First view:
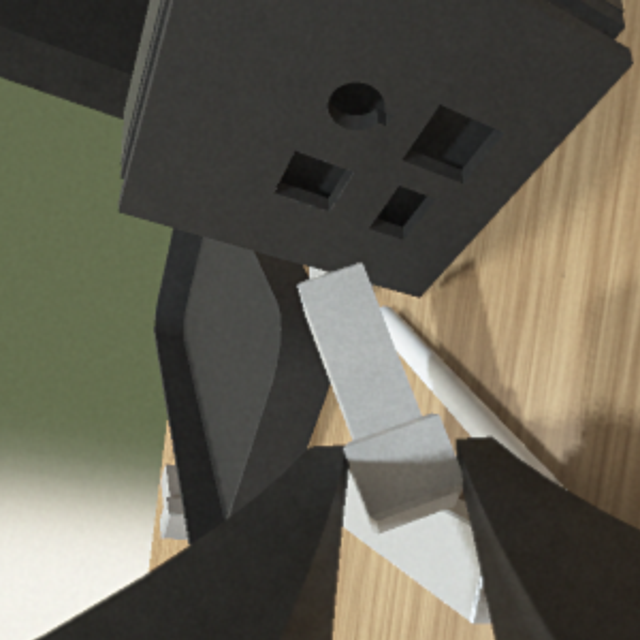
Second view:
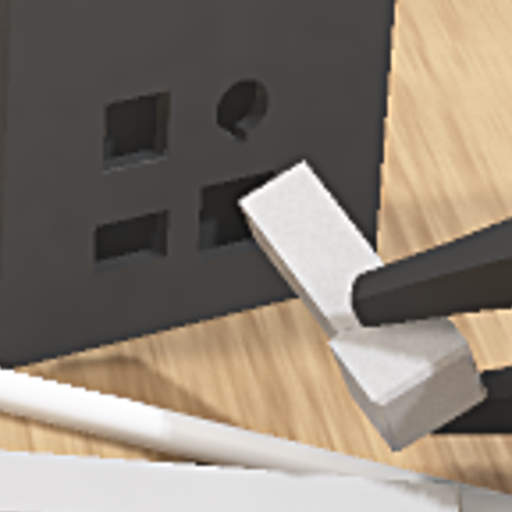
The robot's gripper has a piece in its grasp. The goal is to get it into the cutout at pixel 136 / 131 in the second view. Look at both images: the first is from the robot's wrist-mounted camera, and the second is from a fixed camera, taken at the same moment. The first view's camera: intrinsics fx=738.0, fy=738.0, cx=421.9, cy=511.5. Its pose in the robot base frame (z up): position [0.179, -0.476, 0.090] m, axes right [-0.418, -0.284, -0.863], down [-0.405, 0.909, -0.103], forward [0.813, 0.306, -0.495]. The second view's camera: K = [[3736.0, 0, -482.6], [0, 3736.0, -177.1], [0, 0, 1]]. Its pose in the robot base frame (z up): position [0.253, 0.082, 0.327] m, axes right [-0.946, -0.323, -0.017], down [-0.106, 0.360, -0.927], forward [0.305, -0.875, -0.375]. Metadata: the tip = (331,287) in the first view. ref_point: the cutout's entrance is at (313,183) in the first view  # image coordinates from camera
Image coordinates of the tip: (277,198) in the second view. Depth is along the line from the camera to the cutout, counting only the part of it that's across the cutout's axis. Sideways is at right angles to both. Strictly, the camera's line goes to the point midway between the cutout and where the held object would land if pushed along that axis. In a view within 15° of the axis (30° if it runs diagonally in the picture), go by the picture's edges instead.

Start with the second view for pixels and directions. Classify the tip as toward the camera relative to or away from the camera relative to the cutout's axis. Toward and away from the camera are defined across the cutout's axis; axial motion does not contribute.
Away
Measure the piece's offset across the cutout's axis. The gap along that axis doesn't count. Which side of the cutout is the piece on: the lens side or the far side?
the far side
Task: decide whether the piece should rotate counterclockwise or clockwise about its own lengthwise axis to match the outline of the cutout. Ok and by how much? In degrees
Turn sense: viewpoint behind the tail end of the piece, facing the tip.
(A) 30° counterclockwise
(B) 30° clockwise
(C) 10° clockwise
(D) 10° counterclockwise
B
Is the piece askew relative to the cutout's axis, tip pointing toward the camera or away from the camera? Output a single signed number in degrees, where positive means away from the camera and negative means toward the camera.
-13
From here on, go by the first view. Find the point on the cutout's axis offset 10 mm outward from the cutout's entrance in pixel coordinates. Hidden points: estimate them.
(314,223)
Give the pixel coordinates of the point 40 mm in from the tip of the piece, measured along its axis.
(407,484)
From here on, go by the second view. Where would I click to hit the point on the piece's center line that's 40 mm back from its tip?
(413,376)
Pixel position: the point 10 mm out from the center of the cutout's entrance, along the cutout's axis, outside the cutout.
(169,156)
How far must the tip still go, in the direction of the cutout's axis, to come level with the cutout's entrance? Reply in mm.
30.5 mm
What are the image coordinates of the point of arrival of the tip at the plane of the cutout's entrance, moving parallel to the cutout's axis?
(174,122)
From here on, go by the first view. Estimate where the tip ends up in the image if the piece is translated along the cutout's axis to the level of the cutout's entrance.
(326,158)
